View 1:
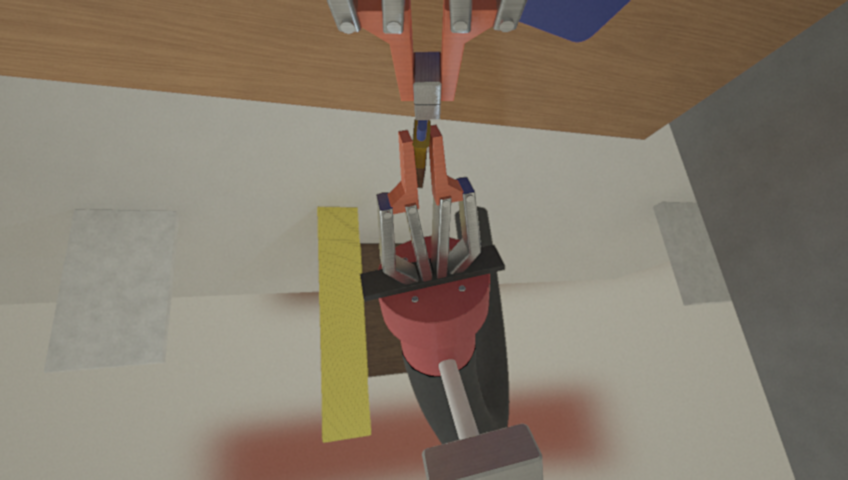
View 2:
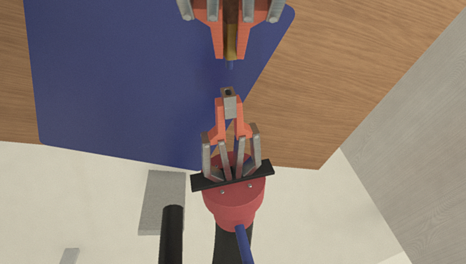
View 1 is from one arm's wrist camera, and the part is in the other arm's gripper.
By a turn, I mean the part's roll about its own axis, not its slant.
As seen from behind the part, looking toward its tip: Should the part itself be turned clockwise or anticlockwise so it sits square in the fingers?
Clockwise
